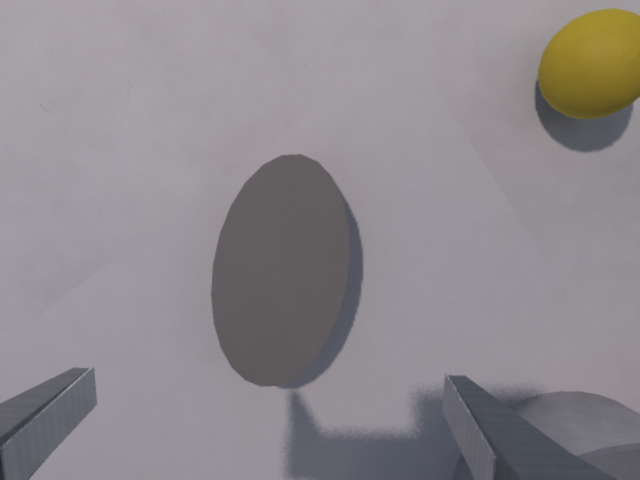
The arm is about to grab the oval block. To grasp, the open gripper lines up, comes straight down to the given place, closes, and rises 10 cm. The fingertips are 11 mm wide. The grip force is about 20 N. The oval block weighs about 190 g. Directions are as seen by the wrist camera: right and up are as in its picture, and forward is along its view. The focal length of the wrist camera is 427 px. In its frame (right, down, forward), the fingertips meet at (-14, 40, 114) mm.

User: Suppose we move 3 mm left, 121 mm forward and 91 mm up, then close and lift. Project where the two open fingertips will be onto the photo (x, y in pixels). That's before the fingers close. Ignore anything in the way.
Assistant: (205, 146) and (374, 149)

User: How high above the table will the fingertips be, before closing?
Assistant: 8 mm

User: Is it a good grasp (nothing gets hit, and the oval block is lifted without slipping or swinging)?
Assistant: No
